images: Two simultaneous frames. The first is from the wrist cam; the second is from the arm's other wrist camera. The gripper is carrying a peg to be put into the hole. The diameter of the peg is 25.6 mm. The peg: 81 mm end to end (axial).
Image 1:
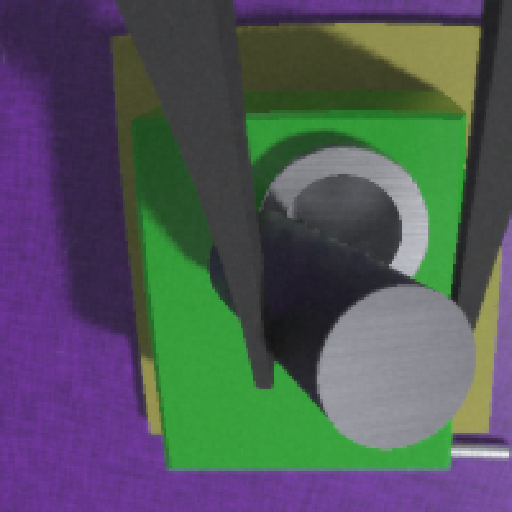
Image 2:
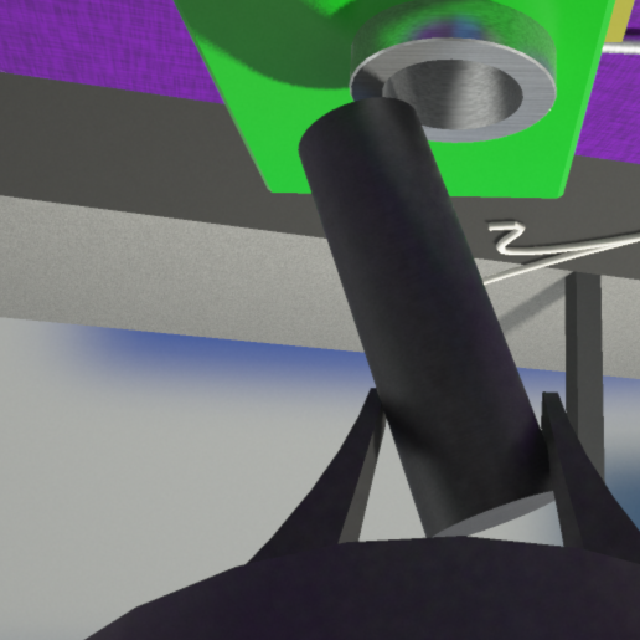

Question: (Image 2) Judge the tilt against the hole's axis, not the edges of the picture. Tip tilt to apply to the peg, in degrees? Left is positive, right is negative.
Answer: -20°
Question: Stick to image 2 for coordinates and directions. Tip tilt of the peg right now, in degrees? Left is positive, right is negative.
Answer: +20°
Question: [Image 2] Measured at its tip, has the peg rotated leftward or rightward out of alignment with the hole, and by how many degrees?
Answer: Leftward, 20°
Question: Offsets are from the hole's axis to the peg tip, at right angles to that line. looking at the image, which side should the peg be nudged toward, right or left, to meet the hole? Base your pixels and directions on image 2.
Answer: right
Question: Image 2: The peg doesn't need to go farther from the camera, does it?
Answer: No, it doesn't.
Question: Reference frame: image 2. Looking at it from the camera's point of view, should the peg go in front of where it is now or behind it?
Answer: front
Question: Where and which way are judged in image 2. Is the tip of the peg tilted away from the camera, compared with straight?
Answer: Yes
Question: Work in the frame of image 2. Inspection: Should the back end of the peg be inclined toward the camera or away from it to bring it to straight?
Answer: The back end should be inclined 6° away from the camera.
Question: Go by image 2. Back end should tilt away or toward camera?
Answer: away
